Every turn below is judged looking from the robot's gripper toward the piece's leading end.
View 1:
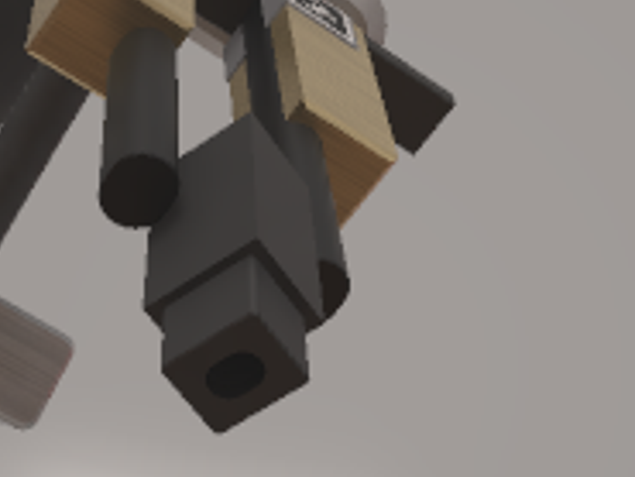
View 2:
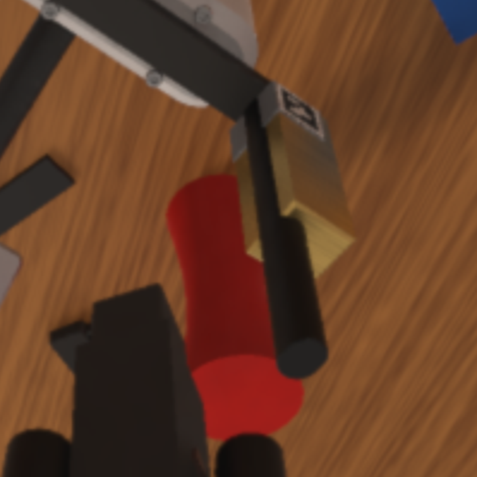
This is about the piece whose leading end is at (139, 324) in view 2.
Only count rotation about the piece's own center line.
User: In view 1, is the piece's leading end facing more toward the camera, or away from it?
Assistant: toward

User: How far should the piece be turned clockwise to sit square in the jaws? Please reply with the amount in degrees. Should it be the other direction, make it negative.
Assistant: 20
